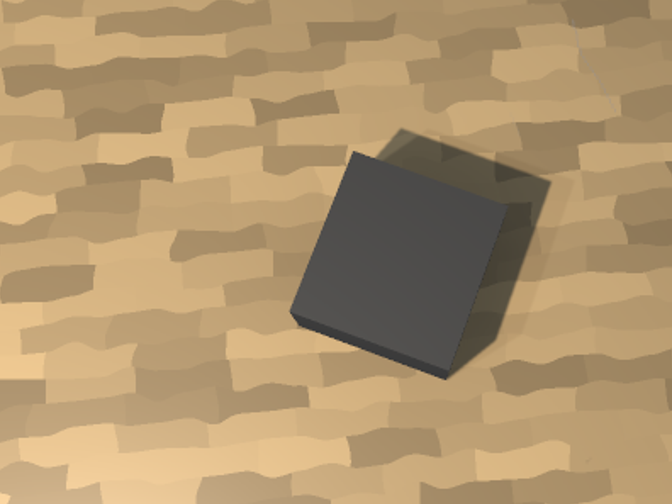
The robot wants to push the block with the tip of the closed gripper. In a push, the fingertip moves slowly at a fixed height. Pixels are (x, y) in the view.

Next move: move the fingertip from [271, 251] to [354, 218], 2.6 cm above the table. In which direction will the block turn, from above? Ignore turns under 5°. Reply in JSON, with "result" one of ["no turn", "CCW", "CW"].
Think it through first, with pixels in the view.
In the view, it goes mostly right.
The center of mass is at [400, 267]. Projected to the push's height, it's at [400, 262].
The push's line passes above the center of mass.
Pushing right, above the center of mass, turns it clockwise.
Answer: {"result": "CW"}
